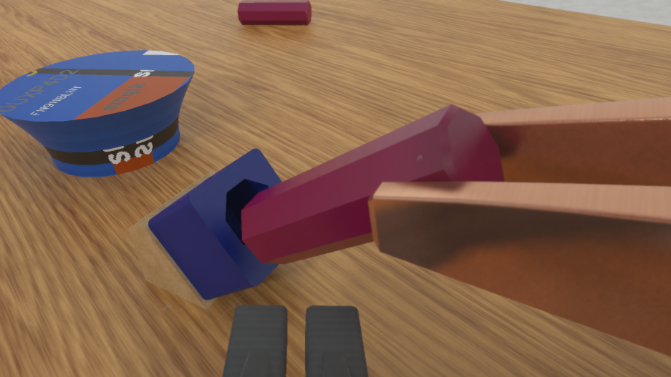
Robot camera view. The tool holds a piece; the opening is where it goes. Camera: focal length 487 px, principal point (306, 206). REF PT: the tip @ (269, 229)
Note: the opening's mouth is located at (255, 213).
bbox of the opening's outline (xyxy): [225, 179, 283, 248]
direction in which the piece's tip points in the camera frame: [-0.64, 0.24, 0.73]
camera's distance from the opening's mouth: 11.7 cm

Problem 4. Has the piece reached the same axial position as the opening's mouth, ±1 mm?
no
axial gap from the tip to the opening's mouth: 0.85 cm
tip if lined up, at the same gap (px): (277, 203)
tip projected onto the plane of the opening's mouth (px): (247, 238)

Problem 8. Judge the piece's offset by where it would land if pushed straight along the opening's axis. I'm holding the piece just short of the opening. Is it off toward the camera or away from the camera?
It's off toward the camera.

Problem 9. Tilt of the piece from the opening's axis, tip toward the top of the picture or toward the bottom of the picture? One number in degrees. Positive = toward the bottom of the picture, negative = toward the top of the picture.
-2

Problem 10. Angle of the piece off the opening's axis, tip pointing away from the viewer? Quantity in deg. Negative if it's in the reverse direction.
1
